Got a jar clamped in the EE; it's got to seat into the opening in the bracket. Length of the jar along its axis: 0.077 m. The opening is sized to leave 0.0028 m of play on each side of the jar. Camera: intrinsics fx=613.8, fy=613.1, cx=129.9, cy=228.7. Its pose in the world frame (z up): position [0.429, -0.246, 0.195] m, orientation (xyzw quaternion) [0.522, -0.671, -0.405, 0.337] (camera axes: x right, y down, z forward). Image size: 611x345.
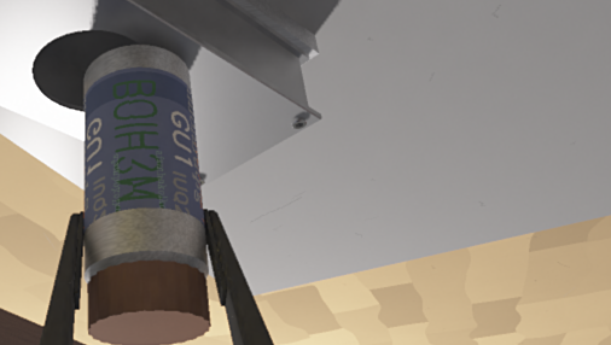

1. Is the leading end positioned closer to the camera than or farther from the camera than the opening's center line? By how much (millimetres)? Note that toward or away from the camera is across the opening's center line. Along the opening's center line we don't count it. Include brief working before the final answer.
Leading end at [136, 77], opening at [93, 75]
Gap along the axis ≈ 1.4 mm
Pushed straight in, it lands at [136, 73]
Its miss has a component of 0.9 px closer to the camera
Scale that way ≈ 2.26 px/mm
Offset = 0.9 / 2.26 = 0.4 mm
Answer: 0.4 mm closer
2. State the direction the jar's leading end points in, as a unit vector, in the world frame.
[0.00, 0.00, -1.00]
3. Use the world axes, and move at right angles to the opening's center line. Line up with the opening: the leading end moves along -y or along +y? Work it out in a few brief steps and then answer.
Move right ≈ -12.6 mm, along [-0.24, -0.97, 0.00]
Move farther from the camera ≈ 0.4 mm, along [-0.97, 0.24, 0.00]
y: -12.6 × -0.97 + 0.4 × 0.24 = 12.3 mm
Answer: +y
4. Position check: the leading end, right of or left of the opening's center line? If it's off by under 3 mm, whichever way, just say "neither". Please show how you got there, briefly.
Leading end at [136, 77], opening at [93, 75]
Gap along the axis ≈ 1.4 mm
Pushed straight in, it lands at [136, 73]
Its miss has a component of 42.7 px right
Scale that way ≈ 3.37 px/mm
Offset = 42.7 / 3.37 = 12.7 mm
Answer: right
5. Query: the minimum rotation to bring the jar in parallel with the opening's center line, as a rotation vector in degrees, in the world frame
[0, 0, 0]
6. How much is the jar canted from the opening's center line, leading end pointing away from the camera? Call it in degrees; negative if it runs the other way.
0
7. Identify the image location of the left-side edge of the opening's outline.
[32, 76]
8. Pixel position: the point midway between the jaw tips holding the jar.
[143, 218]
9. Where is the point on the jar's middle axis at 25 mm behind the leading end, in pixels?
[140, 148]
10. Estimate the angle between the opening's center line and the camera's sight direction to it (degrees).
49
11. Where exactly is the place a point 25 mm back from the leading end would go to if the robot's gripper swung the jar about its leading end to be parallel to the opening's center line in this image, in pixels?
[139, 148]
